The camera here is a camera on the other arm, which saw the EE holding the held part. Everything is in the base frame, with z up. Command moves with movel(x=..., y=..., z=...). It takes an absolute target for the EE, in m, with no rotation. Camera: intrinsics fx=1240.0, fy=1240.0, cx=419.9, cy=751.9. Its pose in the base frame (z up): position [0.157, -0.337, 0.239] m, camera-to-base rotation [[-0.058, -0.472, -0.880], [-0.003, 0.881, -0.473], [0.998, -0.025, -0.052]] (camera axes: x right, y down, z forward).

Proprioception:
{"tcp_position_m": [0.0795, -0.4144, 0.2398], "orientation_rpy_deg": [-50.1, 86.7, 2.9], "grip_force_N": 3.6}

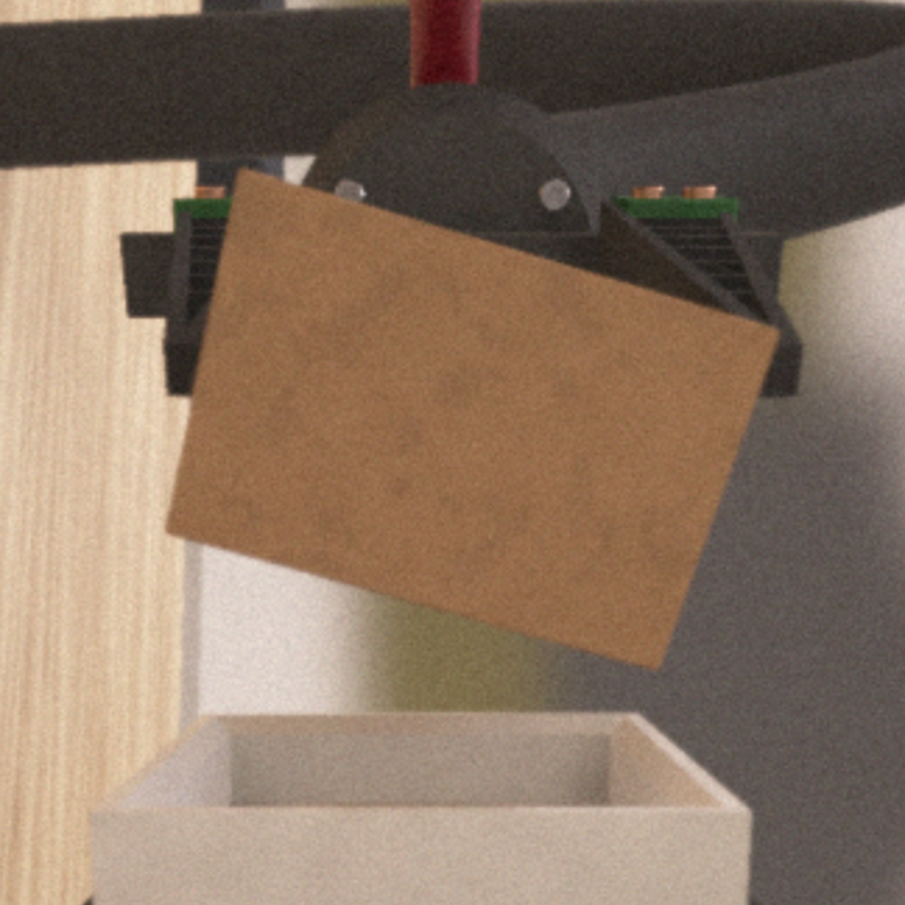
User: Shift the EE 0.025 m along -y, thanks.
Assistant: movel(x=0.0795, y=-0.4394, z=0.2398)
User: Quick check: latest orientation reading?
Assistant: [-50.1, 86.7, 2.9]
